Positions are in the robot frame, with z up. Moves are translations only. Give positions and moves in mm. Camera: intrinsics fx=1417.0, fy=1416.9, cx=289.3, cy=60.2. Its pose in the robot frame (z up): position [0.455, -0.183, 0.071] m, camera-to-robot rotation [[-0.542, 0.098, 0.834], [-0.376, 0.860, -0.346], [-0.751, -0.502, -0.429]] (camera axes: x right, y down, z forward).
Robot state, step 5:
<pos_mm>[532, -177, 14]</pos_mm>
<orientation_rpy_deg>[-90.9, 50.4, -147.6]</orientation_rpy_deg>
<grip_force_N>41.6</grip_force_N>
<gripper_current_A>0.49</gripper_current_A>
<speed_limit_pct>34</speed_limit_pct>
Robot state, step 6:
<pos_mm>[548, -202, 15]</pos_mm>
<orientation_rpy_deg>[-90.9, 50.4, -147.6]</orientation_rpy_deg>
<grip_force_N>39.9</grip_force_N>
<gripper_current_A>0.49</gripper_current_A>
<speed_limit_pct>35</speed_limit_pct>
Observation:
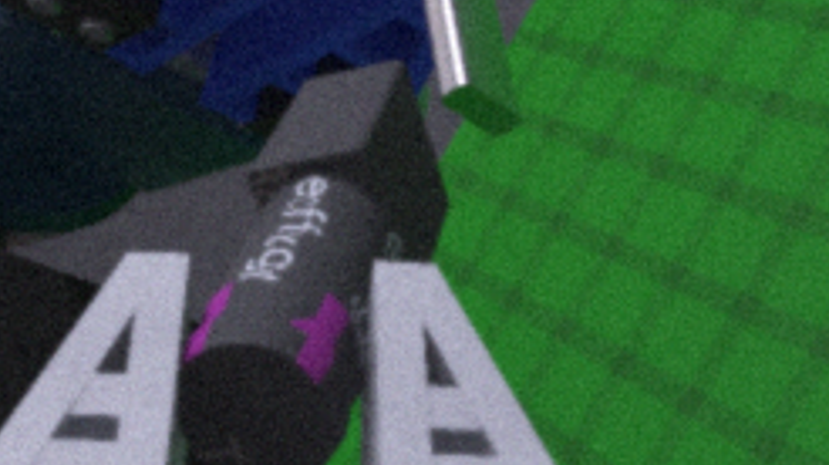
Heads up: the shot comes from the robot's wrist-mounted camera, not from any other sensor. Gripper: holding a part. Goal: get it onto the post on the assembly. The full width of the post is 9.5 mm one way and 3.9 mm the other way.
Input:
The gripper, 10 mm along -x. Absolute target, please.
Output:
[538, -202, 15]
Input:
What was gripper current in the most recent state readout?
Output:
0.49 A
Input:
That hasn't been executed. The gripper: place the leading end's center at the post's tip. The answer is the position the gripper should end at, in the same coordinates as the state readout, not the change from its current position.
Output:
[548, -211, 5]
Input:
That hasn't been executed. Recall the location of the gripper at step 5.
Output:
[532, -177, 14]
